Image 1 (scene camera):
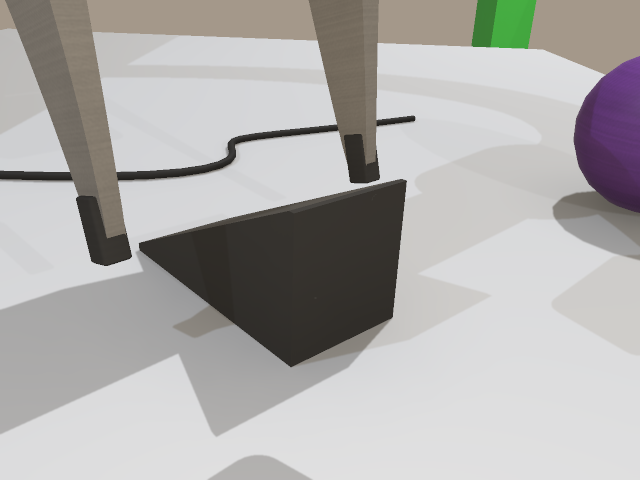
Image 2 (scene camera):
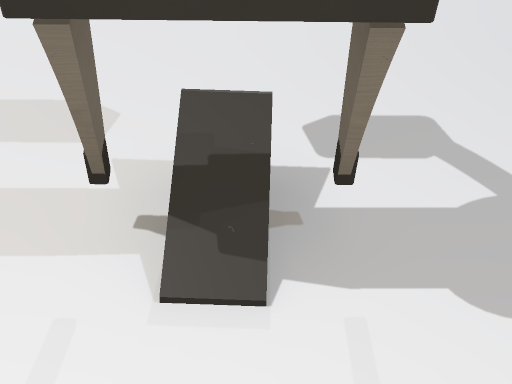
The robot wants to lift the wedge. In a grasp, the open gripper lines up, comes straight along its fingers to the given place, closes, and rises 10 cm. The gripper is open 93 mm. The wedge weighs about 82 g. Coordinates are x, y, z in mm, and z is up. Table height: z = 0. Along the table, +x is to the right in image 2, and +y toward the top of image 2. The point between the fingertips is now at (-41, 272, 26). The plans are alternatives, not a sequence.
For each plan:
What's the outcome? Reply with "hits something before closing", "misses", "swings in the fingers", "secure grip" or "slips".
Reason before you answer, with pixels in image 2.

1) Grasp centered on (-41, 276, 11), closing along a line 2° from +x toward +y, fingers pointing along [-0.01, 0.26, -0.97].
Open fingertips: (114, 201) and (329, 201)
Their height above the table: 11 mm
Way in: clear.
The fingers overlap it by 17 mm from their tips.
Width at the pads: 40 mm
Once gripped, the pads press on it head-on.
Weight: about 82 g
Center of mass: (222, 185)
The pads can hold that.
Answer: secure grip

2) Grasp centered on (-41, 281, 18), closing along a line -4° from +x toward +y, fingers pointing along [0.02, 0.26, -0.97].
Open fingertips: (115, 175) and (329, 188)
Their height above the table: 18 mm
Way in: clear.
The fingers overlap it by 13 mm from their tips.
Width at the pads: 40 mm
Once gripped, the pads press on it head-on.
Weight: about 82 g
Center of mass: (222, 185)
The pads can hold that.
Answer: secure grip

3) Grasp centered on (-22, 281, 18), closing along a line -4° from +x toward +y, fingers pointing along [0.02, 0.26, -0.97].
Open fingertips: (159, 176) and (373, 188)
Their height above the table: 18 mm
Way in: clear.
The fingers overlap it by 13 mm from their tips.
Width at the pads: 40 mm
Once gripped, the pads press on it head-on.
Weight: about 82 g
Center of mass: (222, 185)
The pads can hold that.
Answer: secure grip
